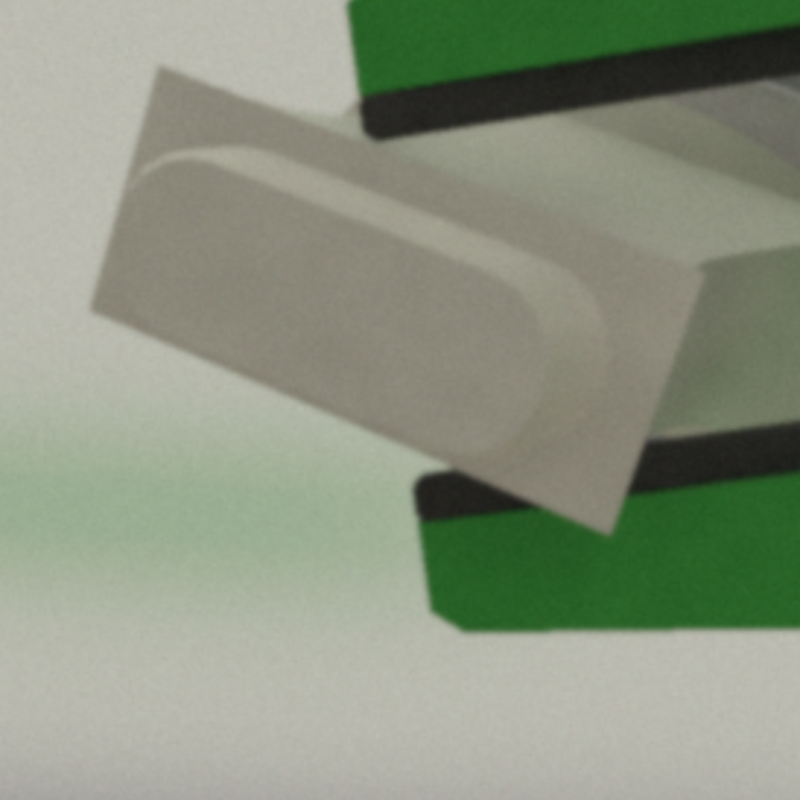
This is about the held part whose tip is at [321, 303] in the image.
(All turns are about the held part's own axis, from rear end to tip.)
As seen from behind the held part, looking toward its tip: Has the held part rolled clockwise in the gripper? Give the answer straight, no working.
no
